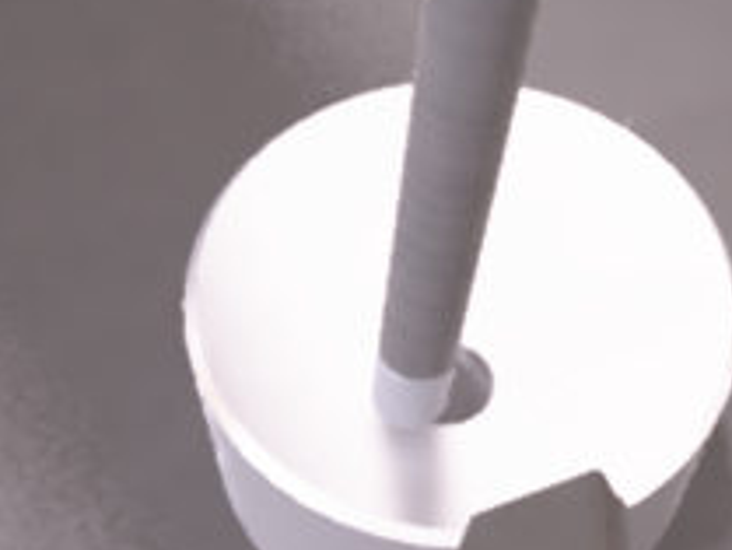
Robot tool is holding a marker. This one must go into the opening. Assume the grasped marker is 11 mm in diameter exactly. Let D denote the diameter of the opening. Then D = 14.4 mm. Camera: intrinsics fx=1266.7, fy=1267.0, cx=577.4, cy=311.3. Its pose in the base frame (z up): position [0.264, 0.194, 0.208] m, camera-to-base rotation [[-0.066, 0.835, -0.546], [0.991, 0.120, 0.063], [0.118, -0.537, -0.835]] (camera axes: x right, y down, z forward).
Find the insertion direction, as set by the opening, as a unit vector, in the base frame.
[0.00, 0.00, -1.00]

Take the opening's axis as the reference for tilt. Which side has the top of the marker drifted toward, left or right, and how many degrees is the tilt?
Right, 5°

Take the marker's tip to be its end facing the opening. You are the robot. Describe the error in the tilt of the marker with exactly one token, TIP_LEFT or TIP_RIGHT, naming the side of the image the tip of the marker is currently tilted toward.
TIP_LEFT

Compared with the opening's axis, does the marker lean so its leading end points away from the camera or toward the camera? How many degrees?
Toward, 1 degree

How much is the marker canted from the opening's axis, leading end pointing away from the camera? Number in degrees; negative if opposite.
-1

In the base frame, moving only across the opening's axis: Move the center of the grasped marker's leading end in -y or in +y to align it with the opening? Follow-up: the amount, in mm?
+y, 5.0 mm

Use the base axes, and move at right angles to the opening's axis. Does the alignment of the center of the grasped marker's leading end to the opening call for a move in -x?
Yes

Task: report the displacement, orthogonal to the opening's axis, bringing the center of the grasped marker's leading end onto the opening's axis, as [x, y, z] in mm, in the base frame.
[-4.4, 5.0, 0.0]

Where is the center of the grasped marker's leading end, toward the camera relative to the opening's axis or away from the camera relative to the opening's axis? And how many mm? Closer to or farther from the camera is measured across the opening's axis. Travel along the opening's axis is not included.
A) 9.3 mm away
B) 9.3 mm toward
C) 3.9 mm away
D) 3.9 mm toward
D

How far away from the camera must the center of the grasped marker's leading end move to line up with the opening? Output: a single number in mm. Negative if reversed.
3.9
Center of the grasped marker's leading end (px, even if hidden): (408, 398)
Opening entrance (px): (446, 382)
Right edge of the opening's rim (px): (495, 384)
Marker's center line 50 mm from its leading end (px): (449, 179)
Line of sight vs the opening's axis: 29 degrees
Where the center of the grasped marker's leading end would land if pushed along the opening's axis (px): (408, 404)
